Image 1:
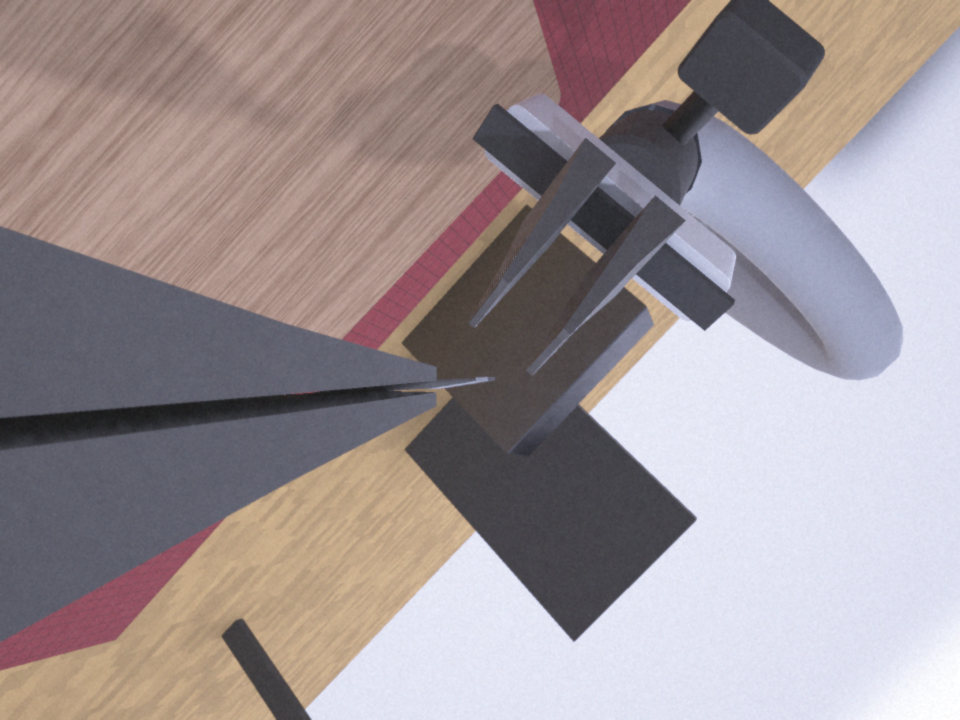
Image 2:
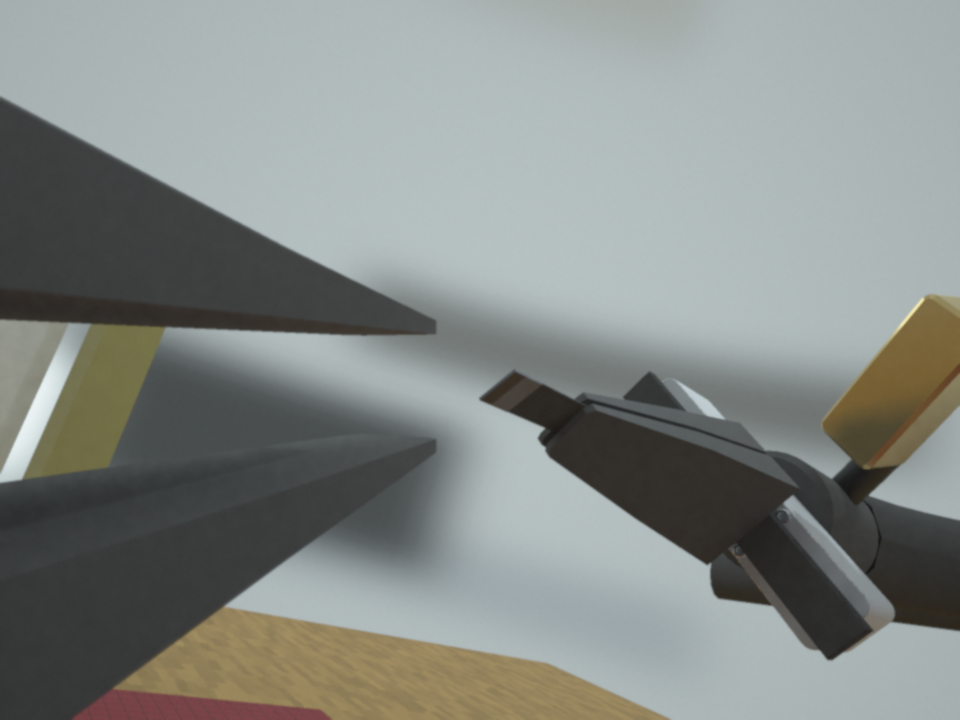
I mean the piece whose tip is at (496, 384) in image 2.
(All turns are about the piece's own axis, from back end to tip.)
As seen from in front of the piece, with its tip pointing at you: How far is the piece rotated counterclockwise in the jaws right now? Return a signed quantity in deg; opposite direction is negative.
-9
